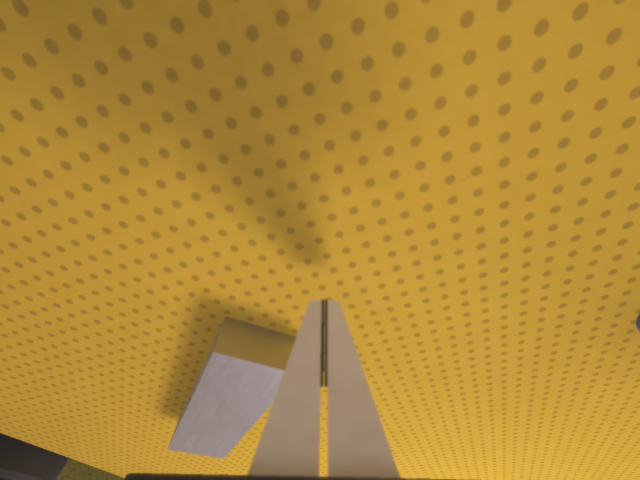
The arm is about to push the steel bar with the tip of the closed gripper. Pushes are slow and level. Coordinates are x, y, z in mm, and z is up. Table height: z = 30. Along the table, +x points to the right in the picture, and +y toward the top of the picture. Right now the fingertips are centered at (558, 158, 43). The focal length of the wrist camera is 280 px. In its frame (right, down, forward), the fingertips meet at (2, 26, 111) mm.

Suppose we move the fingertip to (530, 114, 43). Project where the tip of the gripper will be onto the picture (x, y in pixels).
(267, 362)

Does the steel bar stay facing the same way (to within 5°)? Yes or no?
Yes
